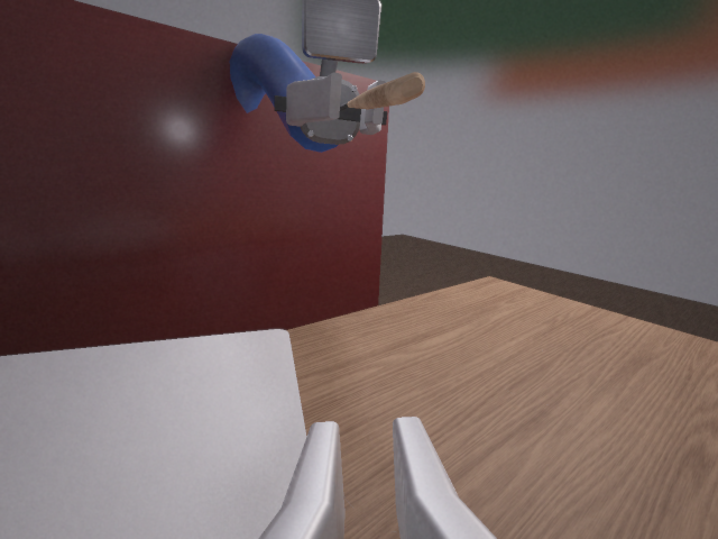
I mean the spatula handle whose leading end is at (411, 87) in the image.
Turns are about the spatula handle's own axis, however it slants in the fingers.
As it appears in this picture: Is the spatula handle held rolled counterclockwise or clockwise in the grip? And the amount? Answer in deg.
counterclockwise, 29°
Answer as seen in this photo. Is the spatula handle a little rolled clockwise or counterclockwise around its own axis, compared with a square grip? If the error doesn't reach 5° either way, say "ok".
counterclockwise
